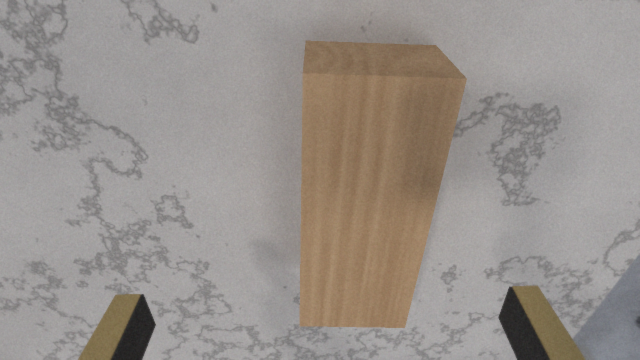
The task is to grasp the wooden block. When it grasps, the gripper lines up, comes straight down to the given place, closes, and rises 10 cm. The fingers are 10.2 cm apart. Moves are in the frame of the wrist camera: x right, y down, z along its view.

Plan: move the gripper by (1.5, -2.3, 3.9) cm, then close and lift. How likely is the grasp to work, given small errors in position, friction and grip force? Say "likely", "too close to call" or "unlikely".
likely
